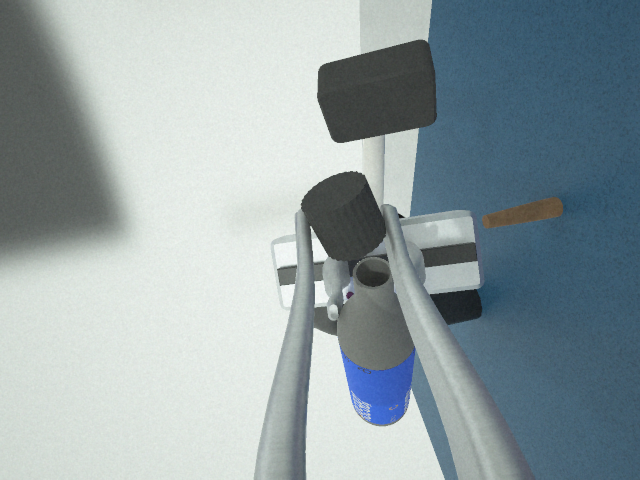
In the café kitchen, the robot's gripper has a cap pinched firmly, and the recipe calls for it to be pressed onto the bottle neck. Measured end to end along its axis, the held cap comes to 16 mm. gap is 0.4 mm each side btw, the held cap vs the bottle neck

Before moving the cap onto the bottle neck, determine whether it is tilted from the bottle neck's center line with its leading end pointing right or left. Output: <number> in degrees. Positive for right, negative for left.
+17
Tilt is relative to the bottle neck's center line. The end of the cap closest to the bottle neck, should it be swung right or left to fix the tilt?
It should be swung left.
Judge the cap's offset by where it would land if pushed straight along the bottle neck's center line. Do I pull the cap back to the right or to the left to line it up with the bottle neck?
right
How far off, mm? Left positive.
4 mm
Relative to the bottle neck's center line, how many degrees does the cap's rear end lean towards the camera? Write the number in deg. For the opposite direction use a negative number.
-11
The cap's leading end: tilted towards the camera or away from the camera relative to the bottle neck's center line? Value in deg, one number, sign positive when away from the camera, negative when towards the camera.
-11
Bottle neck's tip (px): (373, 272)
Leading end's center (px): (355, 238)
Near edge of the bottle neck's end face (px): (374, 290)
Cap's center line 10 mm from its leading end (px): (341, 210)
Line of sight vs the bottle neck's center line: 36°
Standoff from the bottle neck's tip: 18 mm
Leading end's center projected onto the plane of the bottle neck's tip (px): (359, 275)
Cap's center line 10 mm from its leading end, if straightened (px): (353, 212)
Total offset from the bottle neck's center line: 4 mm
